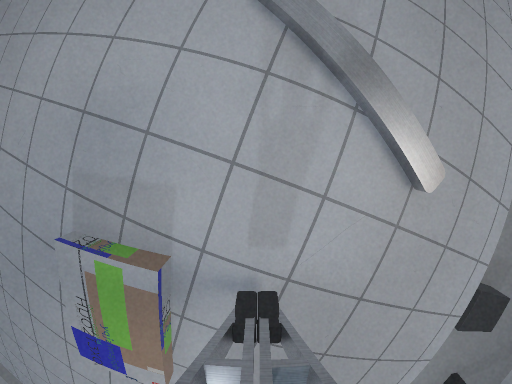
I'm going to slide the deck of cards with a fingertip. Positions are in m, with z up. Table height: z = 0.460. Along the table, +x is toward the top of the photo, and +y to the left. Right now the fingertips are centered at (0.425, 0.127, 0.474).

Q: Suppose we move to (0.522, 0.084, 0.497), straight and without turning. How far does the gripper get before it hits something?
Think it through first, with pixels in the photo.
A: Path of the gripper's tip: (257, 299) to (380, 69)
Height above the table: 0.014 m to 0.037 m
Nothing is in the way.
Answer: All the way
